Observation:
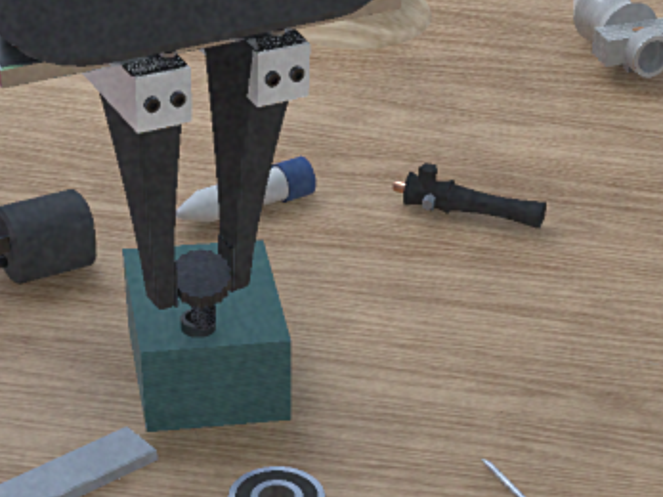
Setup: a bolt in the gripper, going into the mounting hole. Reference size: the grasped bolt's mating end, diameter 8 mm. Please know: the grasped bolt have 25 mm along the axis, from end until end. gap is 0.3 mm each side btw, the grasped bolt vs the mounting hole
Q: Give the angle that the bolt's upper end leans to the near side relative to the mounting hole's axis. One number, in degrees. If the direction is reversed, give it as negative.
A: +20
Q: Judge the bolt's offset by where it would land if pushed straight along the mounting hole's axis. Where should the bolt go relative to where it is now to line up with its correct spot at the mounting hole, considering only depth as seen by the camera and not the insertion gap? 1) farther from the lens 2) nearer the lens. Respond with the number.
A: 1
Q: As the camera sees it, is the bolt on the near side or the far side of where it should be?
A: the near side
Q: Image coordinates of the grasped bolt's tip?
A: [204, 321]
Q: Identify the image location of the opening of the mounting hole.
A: [197, 316]
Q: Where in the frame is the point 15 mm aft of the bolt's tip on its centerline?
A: [202, 293]
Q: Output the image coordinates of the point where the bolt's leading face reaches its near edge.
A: [205, 330]
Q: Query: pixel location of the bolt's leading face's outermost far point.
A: [203, 311]
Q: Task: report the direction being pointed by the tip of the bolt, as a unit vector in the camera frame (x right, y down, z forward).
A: [-0.09, 0.44, 0.90]
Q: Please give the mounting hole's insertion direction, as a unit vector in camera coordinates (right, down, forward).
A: [-0.06, 0.72, 0.69]
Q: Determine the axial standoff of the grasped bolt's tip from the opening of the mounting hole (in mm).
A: 5.9
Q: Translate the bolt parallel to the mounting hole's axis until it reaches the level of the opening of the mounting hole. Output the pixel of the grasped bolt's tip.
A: [205, 336]
